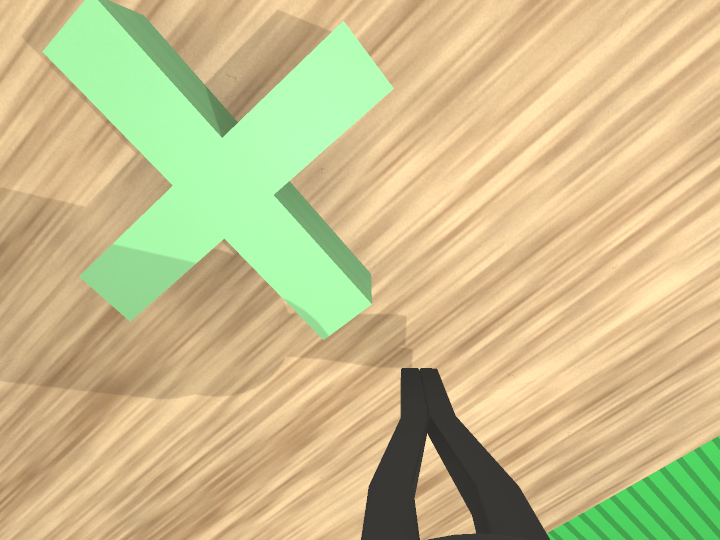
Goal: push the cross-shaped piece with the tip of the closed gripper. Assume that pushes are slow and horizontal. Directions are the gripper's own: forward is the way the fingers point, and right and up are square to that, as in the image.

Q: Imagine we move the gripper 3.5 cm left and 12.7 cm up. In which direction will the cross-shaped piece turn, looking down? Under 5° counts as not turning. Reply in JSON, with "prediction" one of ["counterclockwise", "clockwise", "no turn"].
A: {"prediction": "counterclockwise"}

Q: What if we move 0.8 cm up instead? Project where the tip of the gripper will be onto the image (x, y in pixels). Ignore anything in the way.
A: (419, 360)

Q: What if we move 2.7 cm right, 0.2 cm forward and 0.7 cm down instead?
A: (481, 389)

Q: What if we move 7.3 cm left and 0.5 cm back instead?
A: (236, 384)

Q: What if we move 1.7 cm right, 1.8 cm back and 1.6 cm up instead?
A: (473, 370)

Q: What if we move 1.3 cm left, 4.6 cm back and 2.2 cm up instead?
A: (396, 407)
